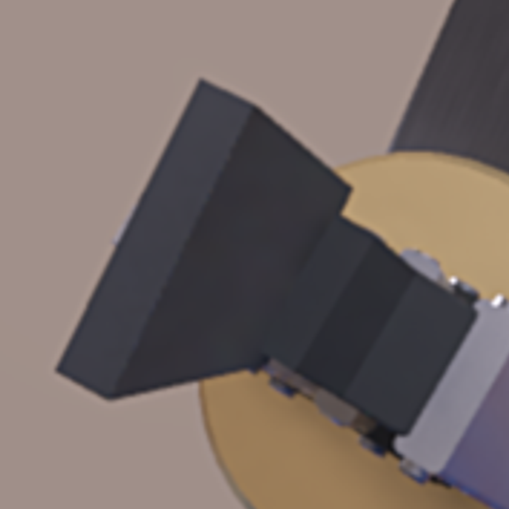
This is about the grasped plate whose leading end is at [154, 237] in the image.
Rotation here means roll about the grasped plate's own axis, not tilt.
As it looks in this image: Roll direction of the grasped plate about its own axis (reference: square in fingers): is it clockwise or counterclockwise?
counterclockwise
